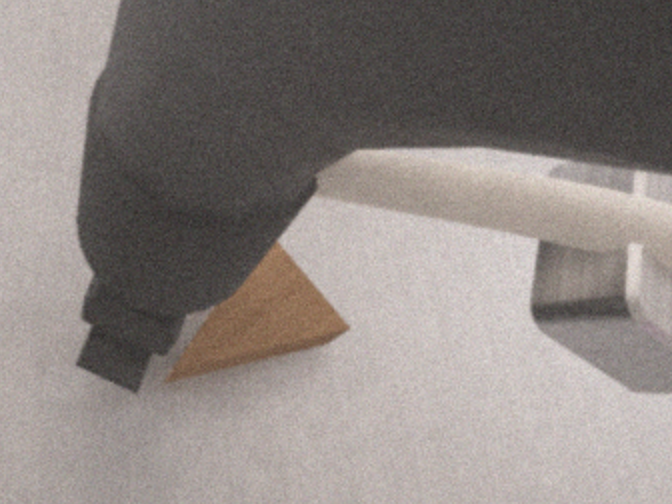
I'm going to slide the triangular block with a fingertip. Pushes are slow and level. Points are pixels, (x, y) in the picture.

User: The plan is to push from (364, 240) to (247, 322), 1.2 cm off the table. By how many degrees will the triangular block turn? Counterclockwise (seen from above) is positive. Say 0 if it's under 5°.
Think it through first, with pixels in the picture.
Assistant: In the picture, it goes mostly left.
The center of mass is at (255, 316).
The push's line passes through the center of mass.
Pushing left, through the center of mass, slides it with almost no turn.
Answer: 0
